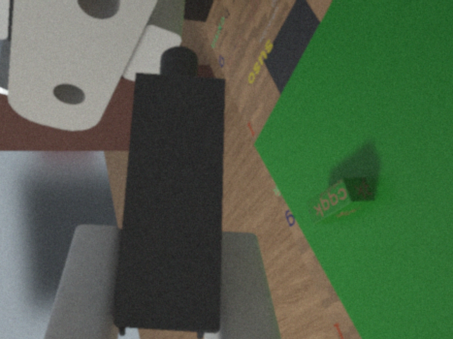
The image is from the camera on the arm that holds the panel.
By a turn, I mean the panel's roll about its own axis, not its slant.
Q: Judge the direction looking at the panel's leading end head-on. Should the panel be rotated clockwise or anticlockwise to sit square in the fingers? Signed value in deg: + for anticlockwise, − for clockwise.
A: 0.0
